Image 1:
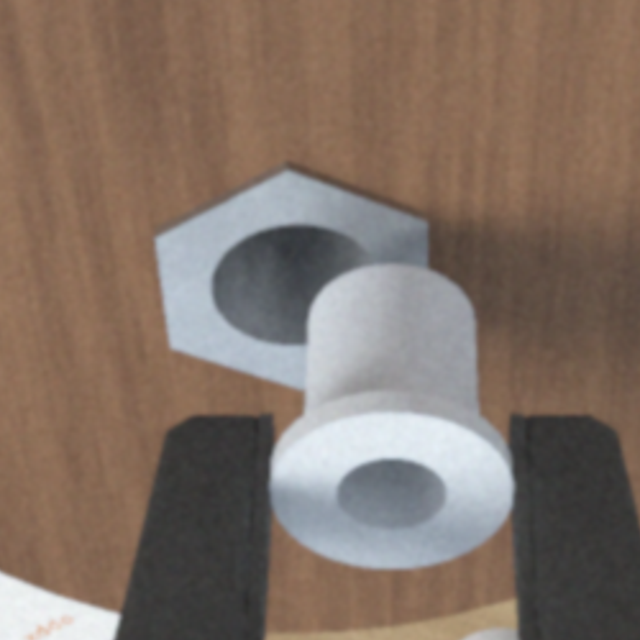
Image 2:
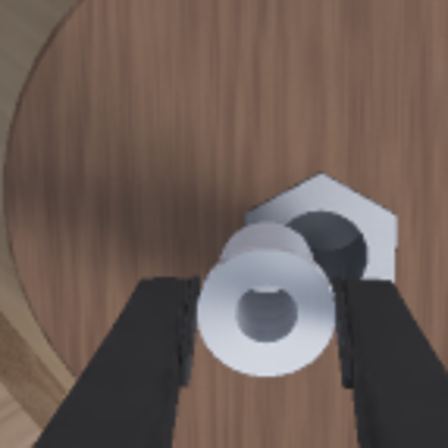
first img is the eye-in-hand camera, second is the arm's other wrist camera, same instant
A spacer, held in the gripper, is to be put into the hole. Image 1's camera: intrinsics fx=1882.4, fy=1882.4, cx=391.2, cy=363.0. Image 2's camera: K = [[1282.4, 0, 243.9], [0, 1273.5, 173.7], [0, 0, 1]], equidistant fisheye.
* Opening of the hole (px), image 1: (295,286)
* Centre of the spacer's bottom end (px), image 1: (391,324)
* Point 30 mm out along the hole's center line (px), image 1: (313,602)
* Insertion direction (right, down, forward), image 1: [-0.07, -0.72, 0.69]
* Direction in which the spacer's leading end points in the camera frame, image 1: [0.00, -0.72, 0.69]
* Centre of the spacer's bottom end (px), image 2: (266,266)
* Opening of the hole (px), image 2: (320,255)
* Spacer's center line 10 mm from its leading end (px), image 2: (266,294)
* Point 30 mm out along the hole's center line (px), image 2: (311,343)
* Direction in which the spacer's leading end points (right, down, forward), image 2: [0.02, -0.29, 0.96]
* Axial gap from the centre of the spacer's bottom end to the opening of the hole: 4.7 mm
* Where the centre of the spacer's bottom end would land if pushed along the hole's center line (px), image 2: (269,254)
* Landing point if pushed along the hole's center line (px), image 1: (387,281)
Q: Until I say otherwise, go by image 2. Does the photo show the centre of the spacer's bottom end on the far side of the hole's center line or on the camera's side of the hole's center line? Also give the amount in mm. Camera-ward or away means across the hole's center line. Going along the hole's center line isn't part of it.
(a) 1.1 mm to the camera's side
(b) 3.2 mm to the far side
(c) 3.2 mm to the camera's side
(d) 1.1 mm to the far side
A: d
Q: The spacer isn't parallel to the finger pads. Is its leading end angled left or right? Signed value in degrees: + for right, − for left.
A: 0.0
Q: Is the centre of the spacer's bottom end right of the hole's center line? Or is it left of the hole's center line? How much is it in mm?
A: 7.0 mm left
